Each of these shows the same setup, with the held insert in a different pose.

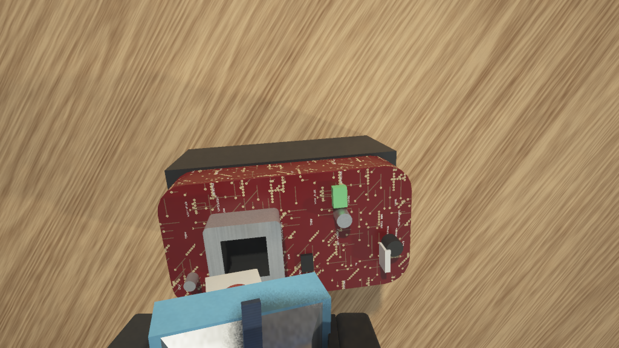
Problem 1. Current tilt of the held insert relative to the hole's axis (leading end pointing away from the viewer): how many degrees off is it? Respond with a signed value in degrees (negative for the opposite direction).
2
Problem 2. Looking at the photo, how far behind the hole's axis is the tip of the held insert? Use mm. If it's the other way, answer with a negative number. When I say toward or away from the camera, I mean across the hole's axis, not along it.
-3.5
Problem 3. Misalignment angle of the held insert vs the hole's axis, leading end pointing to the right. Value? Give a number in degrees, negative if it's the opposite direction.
-11
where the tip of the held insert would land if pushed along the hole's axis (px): (239, 249)

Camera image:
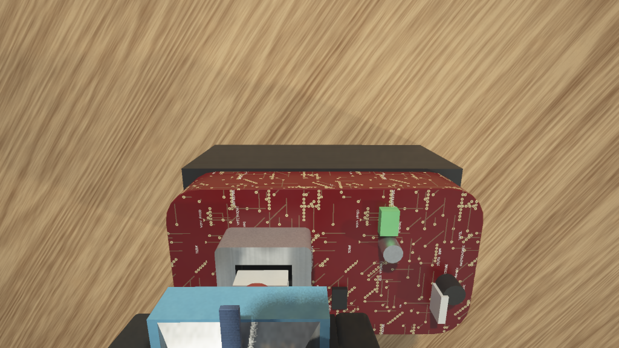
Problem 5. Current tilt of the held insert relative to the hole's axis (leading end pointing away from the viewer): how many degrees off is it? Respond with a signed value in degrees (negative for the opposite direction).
0
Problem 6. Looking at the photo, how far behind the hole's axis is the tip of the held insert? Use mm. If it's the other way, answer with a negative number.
0.0
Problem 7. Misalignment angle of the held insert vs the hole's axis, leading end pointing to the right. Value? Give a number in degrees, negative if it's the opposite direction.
0
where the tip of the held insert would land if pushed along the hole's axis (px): (264, 289)

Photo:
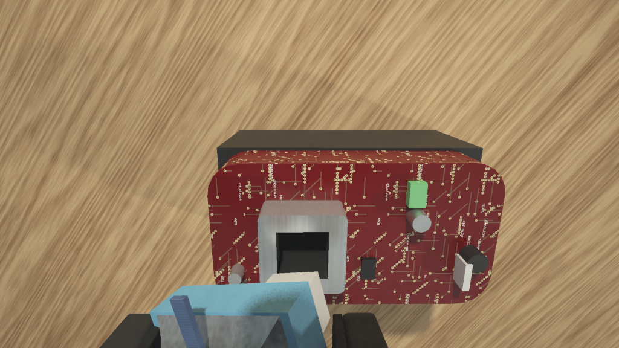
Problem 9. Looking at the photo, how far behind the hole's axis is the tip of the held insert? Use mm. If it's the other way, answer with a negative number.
6.3
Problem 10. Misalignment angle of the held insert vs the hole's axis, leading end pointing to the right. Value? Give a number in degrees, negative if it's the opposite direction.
21
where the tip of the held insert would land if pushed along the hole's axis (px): (302, 273)

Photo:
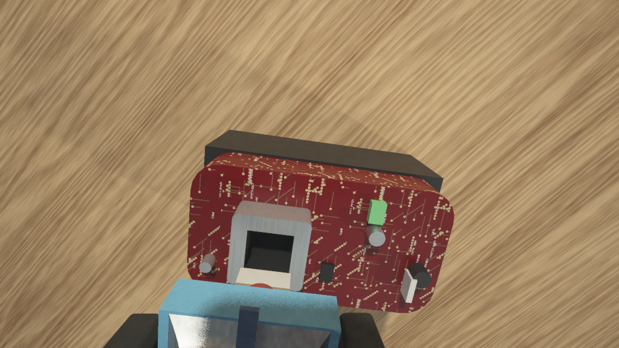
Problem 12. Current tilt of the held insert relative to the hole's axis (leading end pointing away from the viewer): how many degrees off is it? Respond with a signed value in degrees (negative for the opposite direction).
0
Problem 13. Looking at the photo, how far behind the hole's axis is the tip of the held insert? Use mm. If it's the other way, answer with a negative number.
-0.2
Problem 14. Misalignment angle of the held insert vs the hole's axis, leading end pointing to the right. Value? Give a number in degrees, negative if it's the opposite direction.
0
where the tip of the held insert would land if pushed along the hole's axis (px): (270, 254)

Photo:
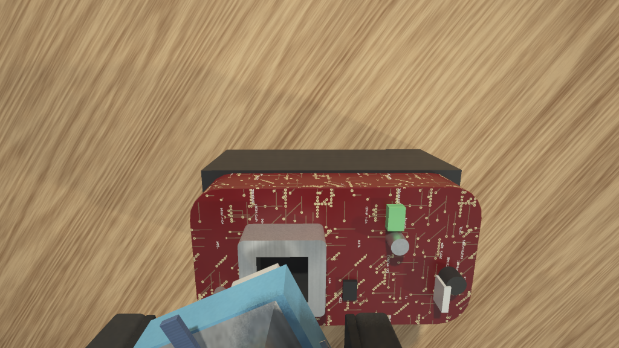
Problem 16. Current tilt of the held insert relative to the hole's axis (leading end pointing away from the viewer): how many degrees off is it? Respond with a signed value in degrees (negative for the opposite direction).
-2
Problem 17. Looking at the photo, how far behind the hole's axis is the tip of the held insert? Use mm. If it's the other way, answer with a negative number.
-1.4
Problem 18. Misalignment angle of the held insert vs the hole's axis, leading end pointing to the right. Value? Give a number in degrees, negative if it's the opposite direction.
0
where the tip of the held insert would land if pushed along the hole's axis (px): (269, 274)

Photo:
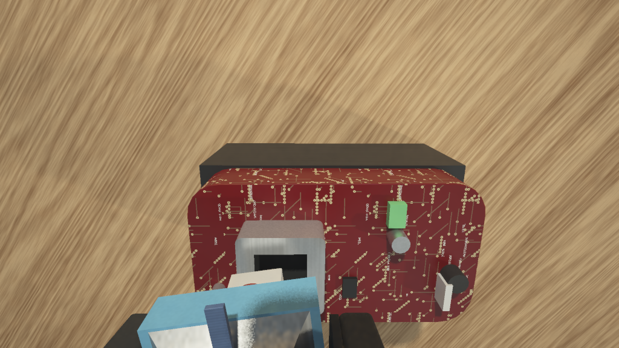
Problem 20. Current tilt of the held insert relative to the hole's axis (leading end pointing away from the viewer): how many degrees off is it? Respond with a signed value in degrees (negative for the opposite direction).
1
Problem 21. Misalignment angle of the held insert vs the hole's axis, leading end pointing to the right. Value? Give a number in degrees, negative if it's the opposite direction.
-2
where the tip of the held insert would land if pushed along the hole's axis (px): (263, 277)

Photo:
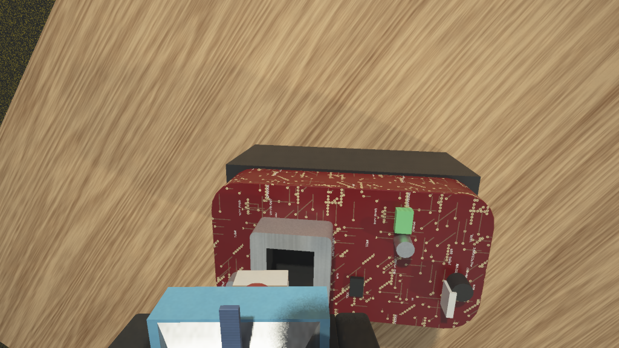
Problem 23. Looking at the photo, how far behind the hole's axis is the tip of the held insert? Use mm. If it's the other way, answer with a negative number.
-2.1
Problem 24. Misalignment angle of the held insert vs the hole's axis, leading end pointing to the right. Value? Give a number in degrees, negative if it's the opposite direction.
-7
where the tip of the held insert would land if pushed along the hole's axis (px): (276, 260)
